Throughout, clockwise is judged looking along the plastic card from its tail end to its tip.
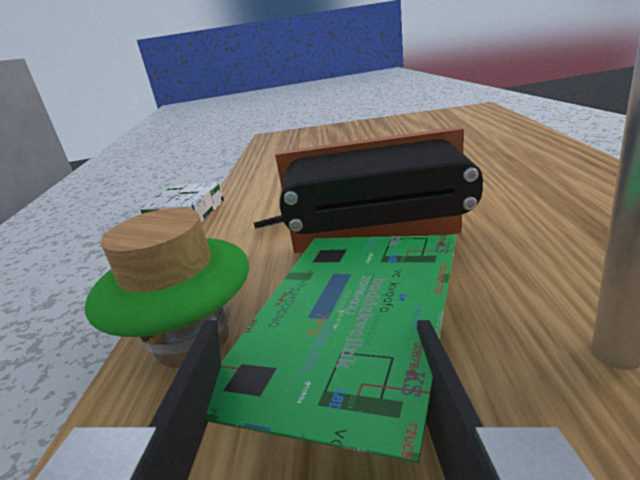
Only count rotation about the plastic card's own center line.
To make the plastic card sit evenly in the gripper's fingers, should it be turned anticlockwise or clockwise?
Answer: Clockwise

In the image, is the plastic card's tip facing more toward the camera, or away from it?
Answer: Away
